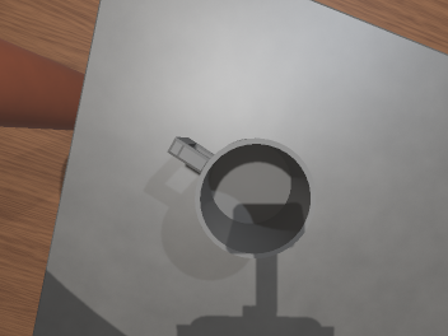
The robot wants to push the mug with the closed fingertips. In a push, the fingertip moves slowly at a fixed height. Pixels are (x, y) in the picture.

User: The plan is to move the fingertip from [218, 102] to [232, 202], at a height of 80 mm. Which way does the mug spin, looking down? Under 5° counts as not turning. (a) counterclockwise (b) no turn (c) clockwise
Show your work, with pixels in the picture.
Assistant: In the picture, it goes mostly down.
The center of mass is at [246, 186]. Projected to the push's height, it's at [247, 193].
The push's line passes left of the center of mass.
Pushing down, left of the center of mass, turns it counterclockwise.
Answer: a
